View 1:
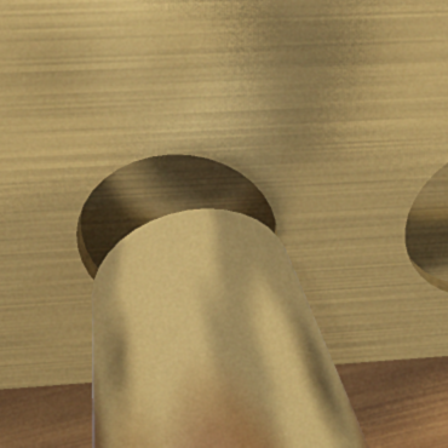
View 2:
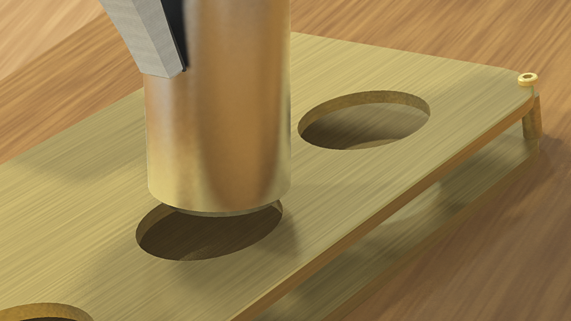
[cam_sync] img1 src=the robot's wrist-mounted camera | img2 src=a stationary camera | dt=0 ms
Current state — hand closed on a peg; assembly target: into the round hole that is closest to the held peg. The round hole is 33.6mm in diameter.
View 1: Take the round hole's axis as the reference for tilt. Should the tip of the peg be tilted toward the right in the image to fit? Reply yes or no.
yes
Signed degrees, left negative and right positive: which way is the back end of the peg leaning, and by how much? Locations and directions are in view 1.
+9.9°
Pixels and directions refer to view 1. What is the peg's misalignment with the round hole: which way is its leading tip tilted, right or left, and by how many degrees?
Left, 9.9 degrees
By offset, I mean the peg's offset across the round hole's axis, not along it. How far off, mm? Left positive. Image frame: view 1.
-2.8 mm
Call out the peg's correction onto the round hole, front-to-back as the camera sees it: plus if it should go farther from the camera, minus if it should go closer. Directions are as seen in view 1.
-2.5 mm
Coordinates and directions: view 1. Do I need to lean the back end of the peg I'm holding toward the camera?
Yes.
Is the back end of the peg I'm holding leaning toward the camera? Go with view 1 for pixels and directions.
No.
